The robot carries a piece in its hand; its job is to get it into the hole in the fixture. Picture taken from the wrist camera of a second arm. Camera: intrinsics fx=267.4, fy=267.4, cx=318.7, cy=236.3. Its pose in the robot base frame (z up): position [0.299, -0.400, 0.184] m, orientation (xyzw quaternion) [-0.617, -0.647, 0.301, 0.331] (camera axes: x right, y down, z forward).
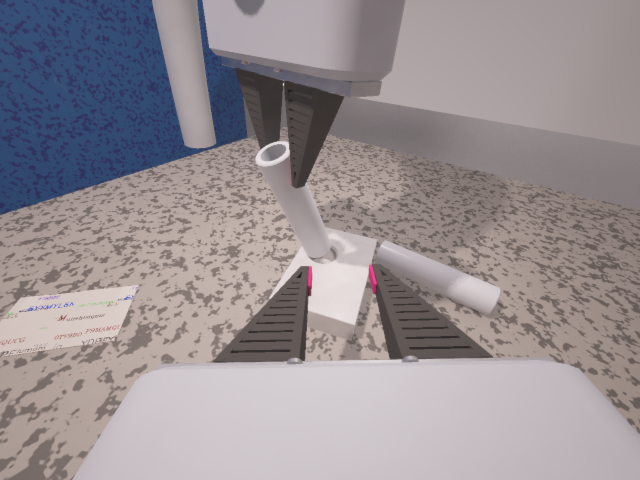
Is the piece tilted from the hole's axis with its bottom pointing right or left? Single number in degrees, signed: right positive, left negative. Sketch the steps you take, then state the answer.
Bottom at [317, 246]
50 mm back along its center line: [300, 210]
If it were straight, that would be at [321, 199]
The difference has a component of 19.1 px left
At about 1.24 px/mm, that's 19.1 / 1.24 = 15.4 mm
Its top leans asin(15.4 / 50) = 18° that way, so its bottom points right
=> 18
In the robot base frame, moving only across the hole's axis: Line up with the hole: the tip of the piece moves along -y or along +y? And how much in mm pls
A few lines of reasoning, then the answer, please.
Move right ≈ 5.0 mm, along [0.03, 1.00, 0.00]
Move farther from the camera ≈ -1.2 mm, along [-1.00, 0.03, 0.00]
y: 5.0 × 1.0 + -1.2 × 0.03 = 5.0 mm
=> 5.0 mm +y
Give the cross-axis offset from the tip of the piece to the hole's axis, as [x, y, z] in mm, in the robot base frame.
[1.4, 4.9, 0.0]
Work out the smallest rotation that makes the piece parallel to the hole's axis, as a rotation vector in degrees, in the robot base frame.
[-19, -14, 0]
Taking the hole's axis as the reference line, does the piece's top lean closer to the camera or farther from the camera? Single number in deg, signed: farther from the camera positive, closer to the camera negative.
-15
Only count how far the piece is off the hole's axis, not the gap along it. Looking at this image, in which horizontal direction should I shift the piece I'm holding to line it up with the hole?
To the right.
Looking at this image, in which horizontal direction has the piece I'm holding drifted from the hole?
To the left.
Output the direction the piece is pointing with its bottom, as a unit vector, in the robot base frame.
[-0.24, 0.32, -0.92]
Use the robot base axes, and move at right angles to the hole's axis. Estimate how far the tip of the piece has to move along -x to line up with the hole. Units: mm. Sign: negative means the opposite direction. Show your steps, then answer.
Move right ≈ 5.0 mm, along [0.03, 1.00, 0.00]
Move farther from the camera ≈ -1.2 mm, along [-1.00, 0.03, 0.00]
x: 5.0 × 0.03 + -1.2 × -1.0 = 1.3 mm
=> -1.3
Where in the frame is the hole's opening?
[322, 252]
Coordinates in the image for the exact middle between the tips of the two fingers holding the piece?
[284, 177]
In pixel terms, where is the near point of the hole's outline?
[322, 262]
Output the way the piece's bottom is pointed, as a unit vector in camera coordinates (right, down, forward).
[0.27, 0.61, 0.75]
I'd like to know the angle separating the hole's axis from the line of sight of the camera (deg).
50
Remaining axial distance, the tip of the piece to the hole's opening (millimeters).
6.3 mm
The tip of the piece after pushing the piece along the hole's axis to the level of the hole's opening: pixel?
[317, 251]
